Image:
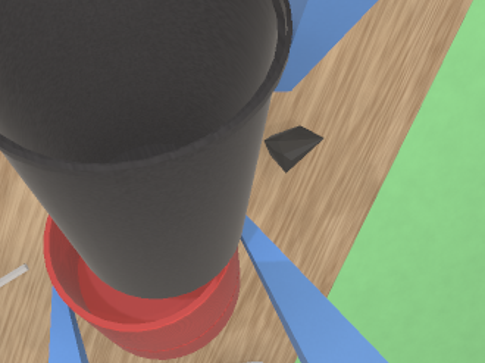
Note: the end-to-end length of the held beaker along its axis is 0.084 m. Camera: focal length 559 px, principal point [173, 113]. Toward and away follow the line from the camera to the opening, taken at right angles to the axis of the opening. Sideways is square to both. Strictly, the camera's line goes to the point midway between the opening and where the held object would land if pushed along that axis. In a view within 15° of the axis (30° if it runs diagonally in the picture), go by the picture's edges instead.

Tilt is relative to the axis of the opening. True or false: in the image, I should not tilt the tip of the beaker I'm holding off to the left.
True

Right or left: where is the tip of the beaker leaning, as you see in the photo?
left

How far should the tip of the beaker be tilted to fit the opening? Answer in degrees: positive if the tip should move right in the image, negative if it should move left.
+5°

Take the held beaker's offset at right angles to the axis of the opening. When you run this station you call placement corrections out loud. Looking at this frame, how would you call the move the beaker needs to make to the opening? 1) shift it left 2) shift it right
1

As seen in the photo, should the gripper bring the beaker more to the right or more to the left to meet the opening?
It should bring it more to the left.

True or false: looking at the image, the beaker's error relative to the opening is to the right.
True

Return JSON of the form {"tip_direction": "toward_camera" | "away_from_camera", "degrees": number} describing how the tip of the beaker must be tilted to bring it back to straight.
{"tip_direction": "away_from_camera", "degrees": 2}
